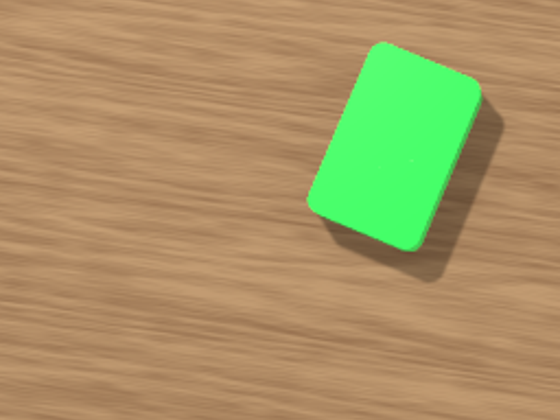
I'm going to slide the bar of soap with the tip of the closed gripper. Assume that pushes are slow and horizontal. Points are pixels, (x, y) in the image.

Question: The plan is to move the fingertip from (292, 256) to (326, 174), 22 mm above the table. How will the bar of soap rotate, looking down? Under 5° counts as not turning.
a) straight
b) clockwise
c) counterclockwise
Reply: b
